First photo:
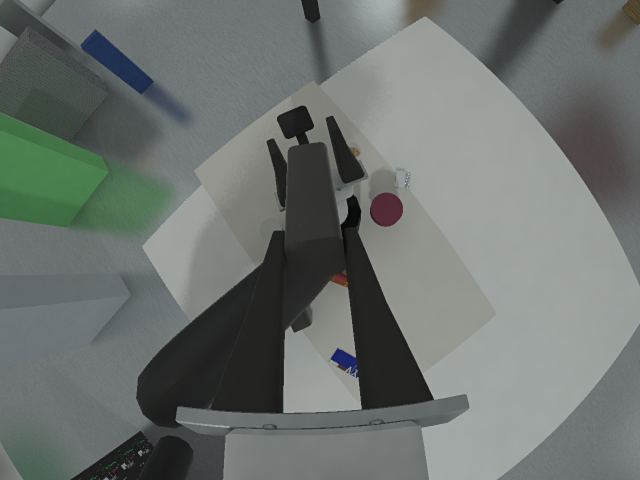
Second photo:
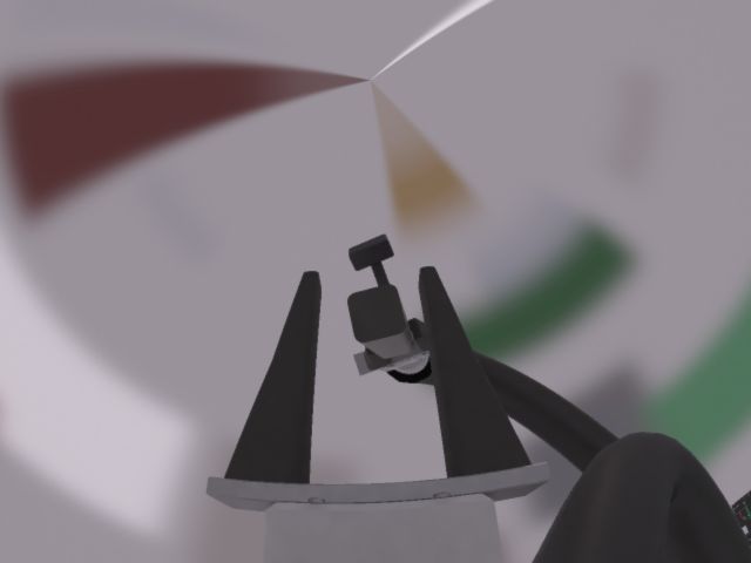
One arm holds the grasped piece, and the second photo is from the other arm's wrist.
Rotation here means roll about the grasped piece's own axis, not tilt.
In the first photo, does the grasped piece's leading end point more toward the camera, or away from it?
Away

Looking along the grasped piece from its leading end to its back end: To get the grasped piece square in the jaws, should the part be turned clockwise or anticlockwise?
Anticlockwise

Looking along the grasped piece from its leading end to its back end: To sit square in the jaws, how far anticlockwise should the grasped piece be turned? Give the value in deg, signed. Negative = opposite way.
6
